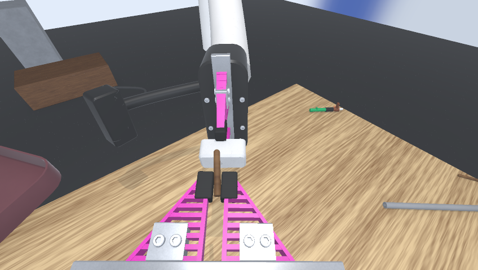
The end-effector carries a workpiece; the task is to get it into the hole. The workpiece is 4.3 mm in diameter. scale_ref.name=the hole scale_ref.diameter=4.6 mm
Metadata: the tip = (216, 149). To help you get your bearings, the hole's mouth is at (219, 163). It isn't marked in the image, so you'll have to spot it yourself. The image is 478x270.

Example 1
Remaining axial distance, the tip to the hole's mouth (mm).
4.5 mm
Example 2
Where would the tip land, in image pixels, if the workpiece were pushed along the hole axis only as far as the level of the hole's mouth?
(217, 144)
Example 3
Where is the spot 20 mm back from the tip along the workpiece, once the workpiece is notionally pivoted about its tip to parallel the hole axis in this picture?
(214, 177)
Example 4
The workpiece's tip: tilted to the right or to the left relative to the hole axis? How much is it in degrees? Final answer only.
left, 5°
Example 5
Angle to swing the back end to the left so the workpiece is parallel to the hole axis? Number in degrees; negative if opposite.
+5
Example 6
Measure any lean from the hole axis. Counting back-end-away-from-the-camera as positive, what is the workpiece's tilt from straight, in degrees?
6 degrees
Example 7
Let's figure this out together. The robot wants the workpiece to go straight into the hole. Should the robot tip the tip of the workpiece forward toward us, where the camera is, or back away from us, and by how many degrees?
Back away from us, 6 degrees.
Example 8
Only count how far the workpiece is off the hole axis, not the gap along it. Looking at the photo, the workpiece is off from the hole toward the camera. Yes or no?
Yes
